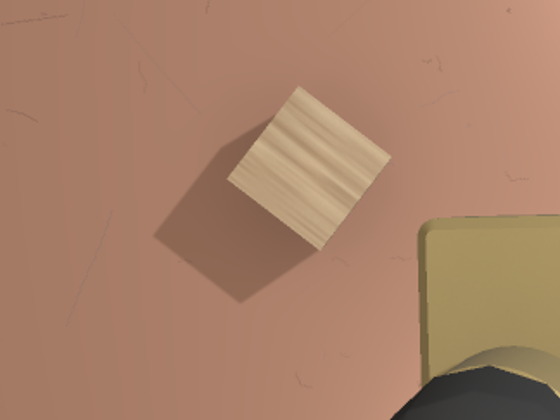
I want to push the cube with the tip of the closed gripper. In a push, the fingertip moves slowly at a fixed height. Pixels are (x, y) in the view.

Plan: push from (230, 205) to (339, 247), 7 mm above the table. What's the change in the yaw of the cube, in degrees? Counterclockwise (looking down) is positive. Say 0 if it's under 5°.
13

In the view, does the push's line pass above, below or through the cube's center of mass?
Below it

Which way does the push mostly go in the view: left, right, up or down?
right
